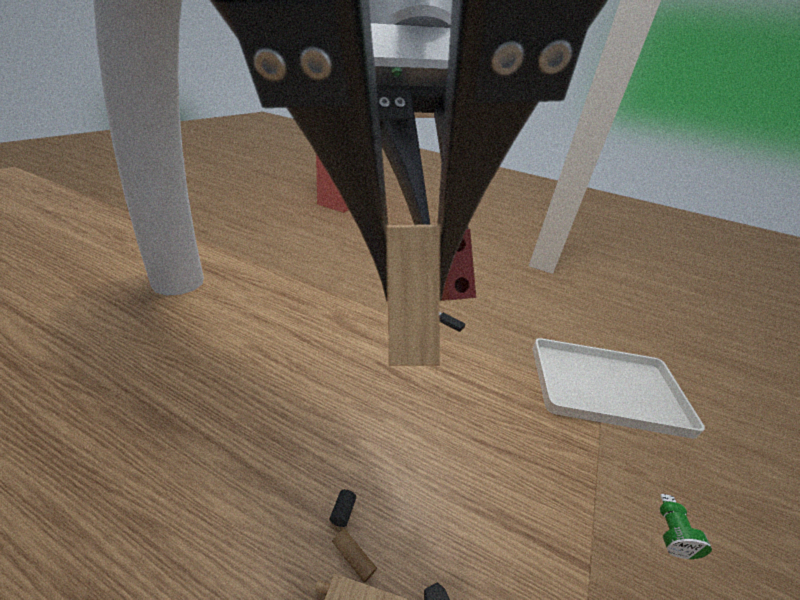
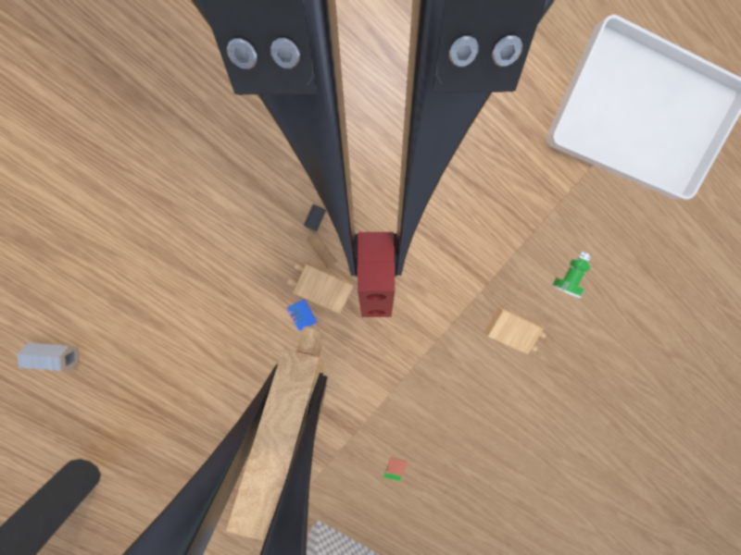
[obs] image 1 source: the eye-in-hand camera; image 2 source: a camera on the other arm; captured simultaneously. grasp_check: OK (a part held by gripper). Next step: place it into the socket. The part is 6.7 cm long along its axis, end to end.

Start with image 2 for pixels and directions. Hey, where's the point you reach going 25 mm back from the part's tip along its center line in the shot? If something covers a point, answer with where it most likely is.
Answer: (296, 394)

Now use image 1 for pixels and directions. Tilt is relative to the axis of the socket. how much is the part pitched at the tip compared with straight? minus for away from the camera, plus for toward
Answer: -14°

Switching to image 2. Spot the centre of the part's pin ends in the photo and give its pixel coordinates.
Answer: (314, 332)

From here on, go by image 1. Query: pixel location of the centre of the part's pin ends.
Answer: (413, 288)

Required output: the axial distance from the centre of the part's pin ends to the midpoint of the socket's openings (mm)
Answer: 8.4

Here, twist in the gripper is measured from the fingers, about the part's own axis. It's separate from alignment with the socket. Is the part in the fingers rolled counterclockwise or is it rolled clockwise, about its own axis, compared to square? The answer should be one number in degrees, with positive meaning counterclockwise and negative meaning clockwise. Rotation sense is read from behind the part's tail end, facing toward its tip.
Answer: 0

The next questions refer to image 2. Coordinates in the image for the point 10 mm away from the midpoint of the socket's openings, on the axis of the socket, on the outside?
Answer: (376, 330)

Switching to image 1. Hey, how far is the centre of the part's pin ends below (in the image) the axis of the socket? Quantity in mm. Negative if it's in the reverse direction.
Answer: 4.6

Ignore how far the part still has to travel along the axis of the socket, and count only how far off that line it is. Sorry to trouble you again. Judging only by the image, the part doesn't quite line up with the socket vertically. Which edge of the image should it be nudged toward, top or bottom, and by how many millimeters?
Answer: Top, 4.6 mm

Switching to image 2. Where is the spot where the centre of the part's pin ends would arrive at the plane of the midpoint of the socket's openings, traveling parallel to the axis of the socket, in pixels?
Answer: (316, 313)

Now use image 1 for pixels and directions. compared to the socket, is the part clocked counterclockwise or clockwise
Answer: clockwise

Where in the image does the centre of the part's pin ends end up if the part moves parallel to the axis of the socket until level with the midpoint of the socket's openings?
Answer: (409, 289)

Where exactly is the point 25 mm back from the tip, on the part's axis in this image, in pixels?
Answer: (413, 290)

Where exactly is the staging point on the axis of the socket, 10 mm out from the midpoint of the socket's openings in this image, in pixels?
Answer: (468, 261)

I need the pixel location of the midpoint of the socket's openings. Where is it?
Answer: (460, 264)

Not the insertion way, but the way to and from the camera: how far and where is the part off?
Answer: 26.7 mm too close to the camera

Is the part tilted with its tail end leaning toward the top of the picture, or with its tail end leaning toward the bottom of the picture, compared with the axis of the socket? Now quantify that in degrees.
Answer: 1 degree down

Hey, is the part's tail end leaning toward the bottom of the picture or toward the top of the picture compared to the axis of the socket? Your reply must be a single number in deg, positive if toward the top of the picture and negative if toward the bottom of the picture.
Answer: -1

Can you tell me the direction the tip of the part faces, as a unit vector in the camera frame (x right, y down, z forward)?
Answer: [0.02, -0.08, 1.00]

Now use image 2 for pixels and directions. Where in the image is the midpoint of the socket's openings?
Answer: (376, 305)

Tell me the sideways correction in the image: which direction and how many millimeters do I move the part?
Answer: Right, 24.3 mm

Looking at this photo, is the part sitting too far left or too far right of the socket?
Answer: It's sitting too far left.
